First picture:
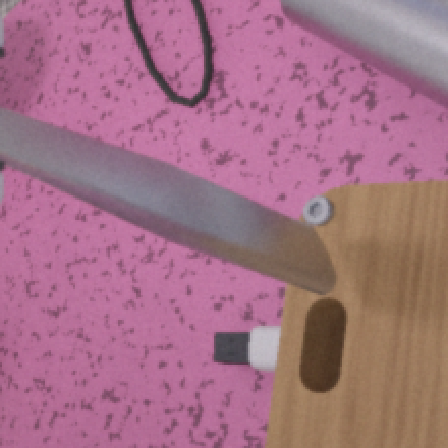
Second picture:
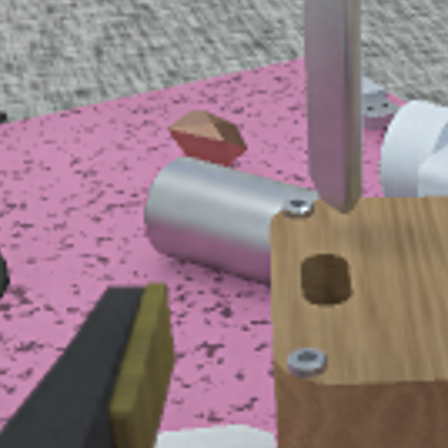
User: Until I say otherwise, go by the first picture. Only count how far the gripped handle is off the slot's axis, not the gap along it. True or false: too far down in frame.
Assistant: False
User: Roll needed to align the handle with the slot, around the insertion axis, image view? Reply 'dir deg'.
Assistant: cw 28
